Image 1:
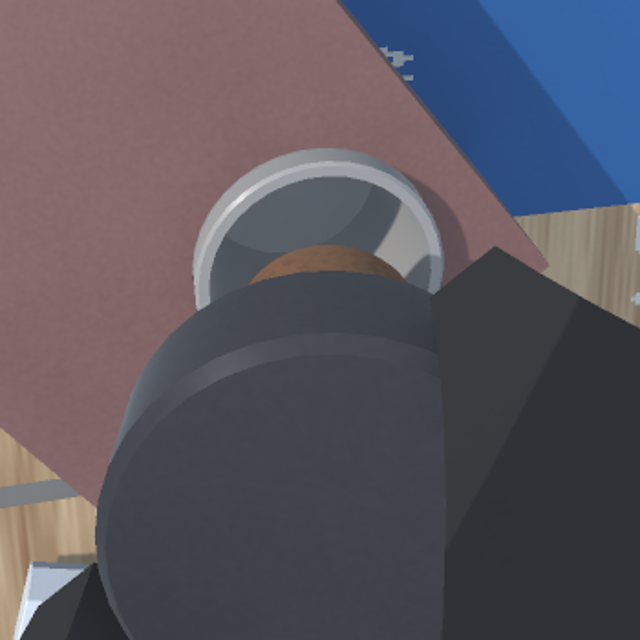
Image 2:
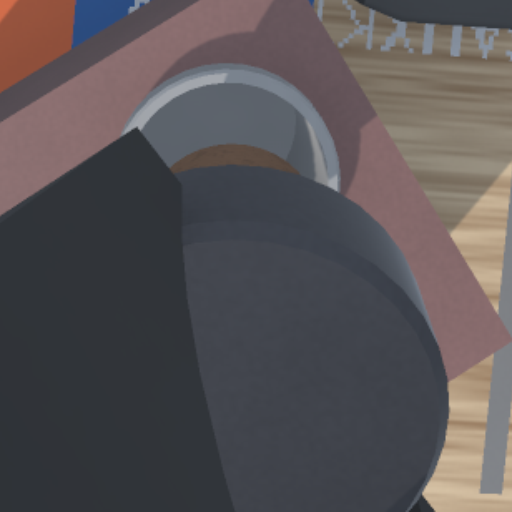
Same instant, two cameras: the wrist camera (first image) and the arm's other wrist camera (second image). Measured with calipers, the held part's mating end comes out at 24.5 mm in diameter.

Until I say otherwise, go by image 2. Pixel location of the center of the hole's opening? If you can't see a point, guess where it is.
[226, 184]
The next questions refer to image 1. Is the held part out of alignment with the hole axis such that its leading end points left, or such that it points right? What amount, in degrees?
9° right
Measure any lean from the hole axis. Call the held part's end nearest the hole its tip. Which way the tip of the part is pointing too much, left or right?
It points too much to the right.
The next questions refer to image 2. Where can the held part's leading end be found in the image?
[231, 223]
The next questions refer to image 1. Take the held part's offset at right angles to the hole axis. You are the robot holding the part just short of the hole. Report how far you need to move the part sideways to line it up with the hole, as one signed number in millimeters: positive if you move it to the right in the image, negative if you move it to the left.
+1.0 mm
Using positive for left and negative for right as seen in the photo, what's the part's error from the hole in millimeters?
+1.0 mm
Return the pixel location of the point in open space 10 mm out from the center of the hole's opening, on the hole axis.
[340, 334]
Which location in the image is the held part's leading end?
[328, 331]
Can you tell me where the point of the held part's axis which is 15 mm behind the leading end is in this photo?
[329, 433]
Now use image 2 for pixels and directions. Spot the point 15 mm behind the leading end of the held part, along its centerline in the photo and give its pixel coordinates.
[232, 314]
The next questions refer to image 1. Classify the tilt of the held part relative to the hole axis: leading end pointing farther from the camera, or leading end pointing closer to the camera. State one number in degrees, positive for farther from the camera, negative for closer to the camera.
5
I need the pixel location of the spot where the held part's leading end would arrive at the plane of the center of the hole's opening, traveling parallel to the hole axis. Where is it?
[313, 280]
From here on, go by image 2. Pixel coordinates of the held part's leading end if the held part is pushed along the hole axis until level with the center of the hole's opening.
[226, 193]
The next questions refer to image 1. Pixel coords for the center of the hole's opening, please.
[322, 279]
